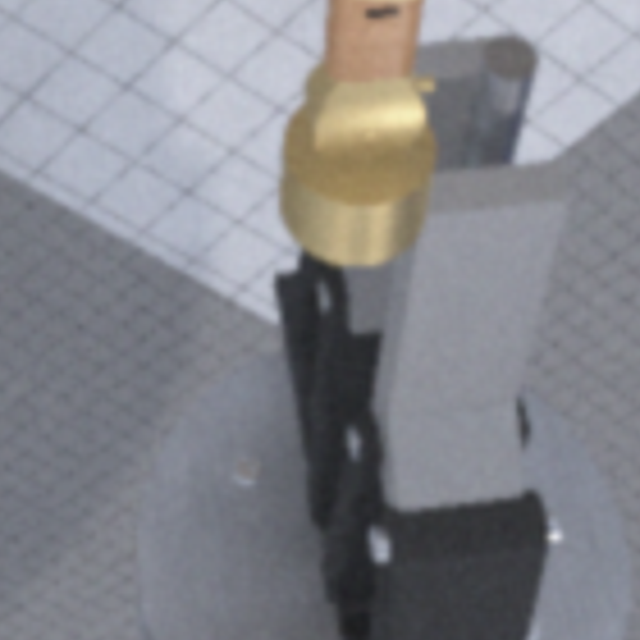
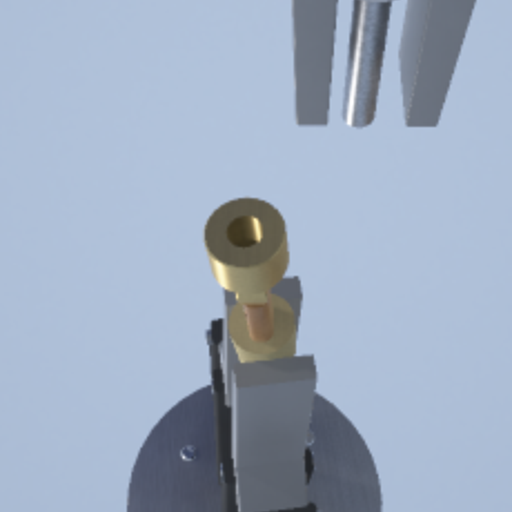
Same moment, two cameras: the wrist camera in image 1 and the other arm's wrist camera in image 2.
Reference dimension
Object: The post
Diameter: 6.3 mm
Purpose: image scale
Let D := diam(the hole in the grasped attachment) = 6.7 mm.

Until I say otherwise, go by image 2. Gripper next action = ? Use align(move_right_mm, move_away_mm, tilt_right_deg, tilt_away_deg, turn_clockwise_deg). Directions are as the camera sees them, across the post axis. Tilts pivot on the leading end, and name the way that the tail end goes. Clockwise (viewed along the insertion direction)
align(20.0, 23.7, -4, -1, 0)
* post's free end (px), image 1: (510, 58)
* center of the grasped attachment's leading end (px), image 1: (352, 207)
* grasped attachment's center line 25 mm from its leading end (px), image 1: (370, 43)
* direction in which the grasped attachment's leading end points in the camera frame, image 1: [0.02, 0.67, 0.74]
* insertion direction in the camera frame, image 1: [0.02, 0.62, 0.79]
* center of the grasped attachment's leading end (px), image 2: (244, 231)
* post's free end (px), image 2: (358, 114)
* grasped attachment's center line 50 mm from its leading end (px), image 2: (265, 344)
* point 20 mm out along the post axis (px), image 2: (350, 174)
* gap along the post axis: 6.0 mm
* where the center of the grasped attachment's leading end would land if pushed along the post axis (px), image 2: (243, 213)
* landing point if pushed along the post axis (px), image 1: (348, 238)
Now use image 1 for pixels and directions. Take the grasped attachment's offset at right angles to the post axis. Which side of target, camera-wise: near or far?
Near.
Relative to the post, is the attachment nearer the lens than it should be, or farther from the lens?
Nearer
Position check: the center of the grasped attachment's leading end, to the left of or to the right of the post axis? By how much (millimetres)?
left, 13.7 mm
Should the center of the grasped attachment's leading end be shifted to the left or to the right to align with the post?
right
